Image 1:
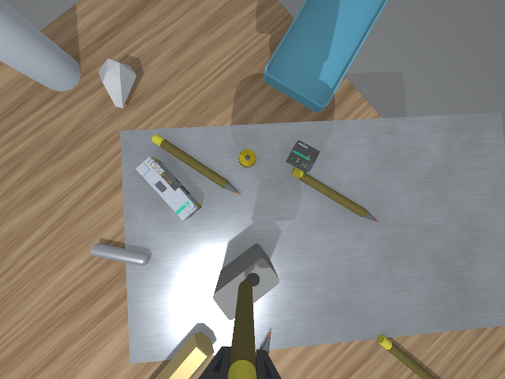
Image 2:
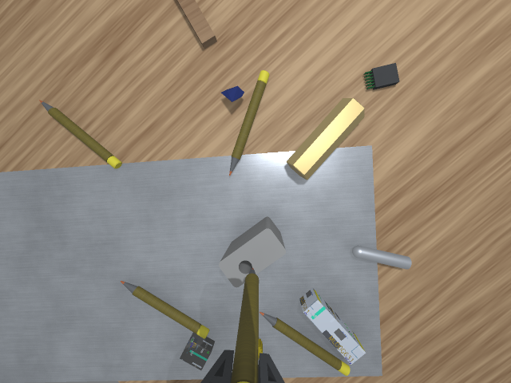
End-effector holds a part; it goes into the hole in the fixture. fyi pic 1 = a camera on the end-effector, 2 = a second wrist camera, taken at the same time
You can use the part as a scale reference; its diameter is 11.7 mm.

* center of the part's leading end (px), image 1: (245, 278)
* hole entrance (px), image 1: (253, 279)
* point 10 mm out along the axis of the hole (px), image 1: (253, 283)
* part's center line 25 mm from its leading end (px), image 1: (245, 288)
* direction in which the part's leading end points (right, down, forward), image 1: [-0.02, 0.08, 1.00]
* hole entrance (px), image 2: (245, 267)
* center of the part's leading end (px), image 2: (252, 268)
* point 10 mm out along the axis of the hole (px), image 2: (244, 271)
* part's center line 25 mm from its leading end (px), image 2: (251, 281)
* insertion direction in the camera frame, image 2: [0.05, -0.04, 1.00]
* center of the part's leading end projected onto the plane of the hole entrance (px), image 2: (252, 268)
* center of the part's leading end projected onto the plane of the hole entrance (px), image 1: (245, 278)

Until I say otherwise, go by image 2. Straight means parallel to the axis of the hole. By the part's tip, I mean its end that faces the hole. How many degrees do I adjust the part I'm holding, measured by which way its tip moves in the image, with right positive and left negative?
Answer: 2°

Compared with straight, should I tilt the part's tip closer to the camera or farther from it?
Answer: Farther from the camera.

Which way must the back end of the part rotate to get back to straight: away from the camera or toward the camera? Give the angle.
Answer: Toward the camera, 2°
